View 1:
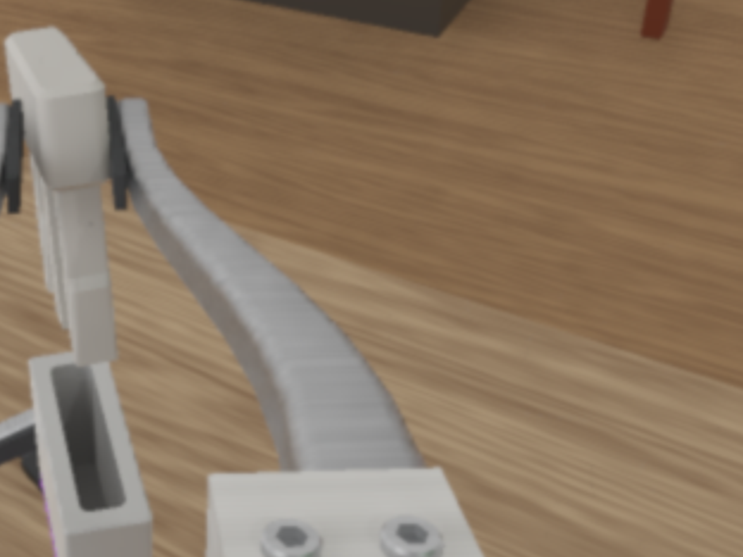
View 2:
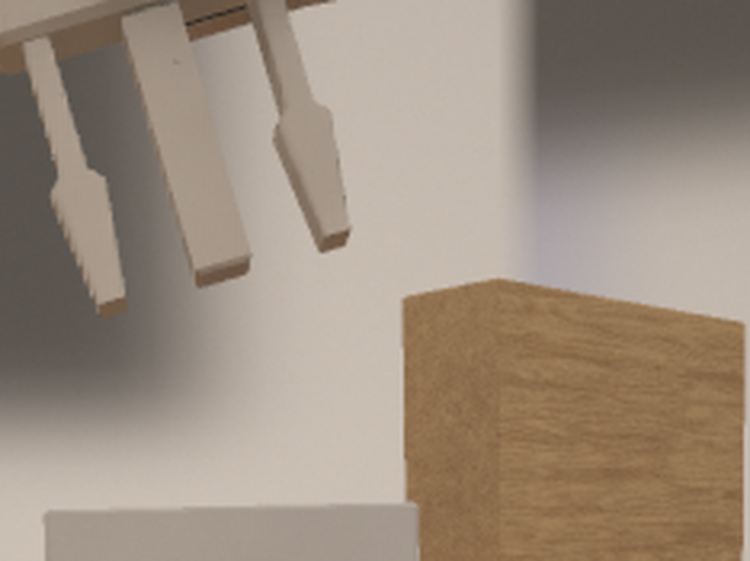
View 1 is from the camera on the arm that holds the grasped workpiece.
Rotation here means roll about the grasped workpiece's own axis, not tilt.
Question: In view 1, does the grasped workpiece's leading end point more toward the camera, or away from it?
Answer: Away

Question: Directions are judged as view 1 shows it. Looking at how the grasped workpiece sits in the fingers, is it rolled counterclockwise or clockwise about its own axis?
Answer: Counterclockwise

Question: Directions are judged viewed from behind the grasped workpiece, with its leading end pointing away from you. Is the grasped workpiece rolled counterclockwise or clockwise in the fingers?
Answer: Counterclockwise

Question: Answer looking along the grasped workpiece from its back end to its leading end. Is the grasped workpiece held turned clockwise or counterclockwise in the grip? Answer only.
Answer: Counterclockwise

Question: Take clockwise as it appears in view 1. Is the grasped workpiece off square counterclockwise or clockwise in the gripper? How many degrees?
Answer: Counterclockwise, 9°
